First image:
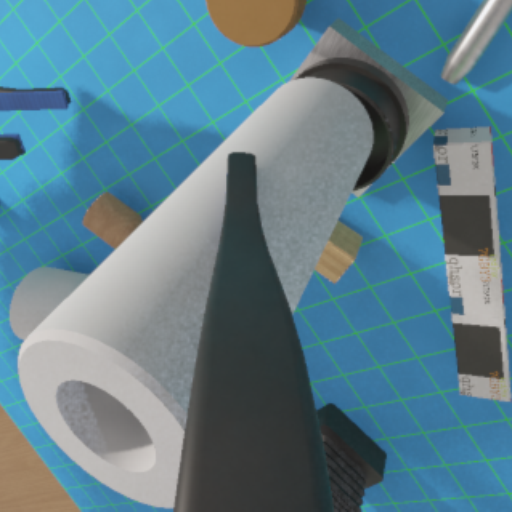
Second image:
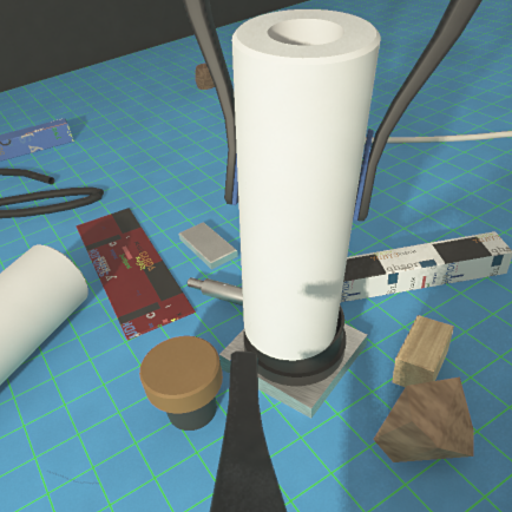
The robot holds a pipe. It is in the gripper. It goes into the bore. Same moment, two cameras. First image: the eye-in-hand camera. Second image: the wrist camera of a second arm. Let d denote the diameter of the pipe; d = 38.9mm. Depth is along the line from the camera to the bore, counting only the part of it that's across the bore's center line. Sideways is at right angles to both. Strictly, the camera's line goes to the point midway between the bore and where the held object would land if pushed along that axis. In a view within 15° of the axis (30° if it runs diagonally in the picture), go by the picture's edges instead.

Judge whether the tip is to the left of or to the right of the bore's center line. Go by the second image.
left
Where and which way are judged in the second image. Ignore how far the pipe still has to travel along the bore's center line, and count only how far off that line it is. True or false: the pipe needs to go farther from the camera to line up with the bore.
True
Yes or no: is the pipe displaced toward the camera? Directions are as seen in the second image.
Yes
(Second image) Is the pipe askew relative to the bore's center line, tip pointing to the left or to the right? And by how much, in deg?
left, 0.5°
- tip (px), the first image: (315, 131)
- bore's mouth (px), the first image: (329, 139)
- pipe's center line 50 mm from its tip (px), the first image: (258, 210)
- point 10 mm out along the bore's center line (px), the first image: (321, 152)
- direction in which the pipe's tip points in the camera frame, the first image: [0.43, -0.41, 0.81]
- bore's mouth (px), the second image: (295, 315)
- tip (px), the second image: (289, 323)
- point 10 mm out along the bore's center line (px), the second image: (296, 299)
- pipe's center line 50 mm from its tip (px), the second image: (294, 230)
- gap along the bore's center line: 0 mm
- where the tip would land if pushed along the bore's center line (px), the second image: (289, 324)
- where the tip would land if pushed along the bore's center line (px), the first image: (316, 130)
